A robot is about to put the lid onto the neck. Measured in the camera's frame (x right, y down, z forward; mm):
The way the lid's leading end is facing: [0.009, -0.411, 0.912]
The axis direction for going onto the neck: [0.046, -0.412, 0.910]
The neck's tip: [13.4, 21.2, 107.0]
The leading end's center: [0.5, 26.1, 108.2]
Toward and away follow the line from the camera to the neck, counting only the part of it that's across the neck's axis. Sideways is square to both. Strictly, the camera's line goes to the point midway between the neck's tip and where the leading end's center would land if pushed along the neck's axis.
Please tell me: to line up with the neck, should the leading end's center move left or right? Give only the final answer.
right

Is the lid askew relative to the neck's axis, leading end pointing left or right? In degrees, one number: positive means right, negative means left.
-2

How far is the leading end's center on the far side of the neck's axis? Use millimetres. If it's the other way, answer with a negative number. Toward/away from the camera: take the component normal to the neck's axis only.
4
